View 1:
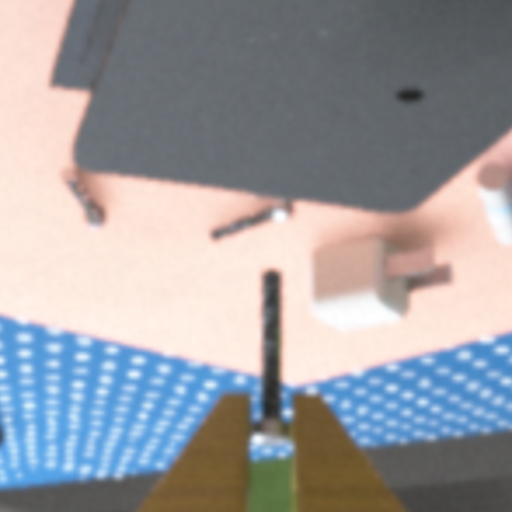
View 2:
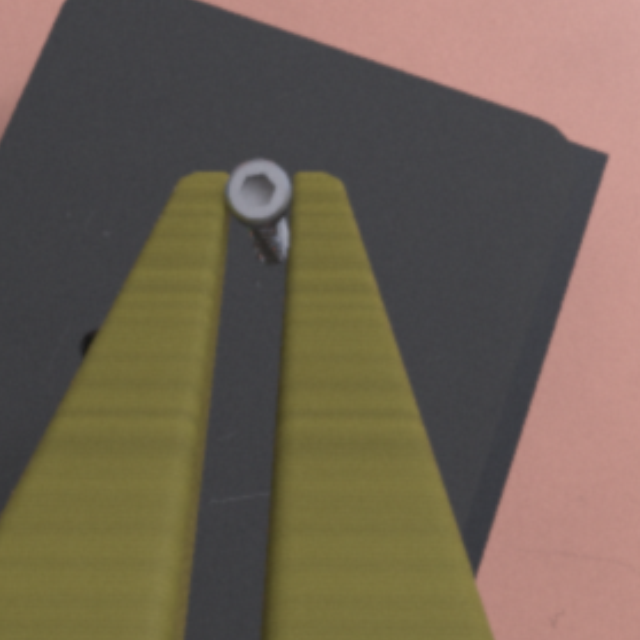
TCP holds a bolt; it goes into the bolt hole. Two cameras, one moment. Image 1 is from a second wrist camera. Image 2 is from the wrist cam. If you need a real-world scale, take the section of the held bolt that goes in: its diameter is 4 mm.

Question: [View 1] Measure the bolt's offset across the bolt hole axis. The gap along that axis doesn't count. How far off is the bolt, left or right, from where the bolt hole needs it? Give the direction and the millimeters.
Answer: 24.0 mm left
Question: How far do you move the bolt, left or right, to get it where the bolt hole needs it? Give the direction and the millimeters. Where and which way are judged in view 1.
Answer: 24.0 mm right
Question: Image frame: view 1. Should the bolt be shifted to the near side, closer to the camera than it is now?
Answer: Yes
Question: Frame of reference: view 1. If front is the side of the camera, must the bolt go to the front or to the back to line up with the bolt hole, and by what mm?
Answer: To the front, 5.3 mm.
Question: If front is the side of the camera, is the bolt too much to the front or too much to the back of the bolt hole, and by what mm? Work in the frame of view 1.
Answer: Too much to the back, 5.3 mm.
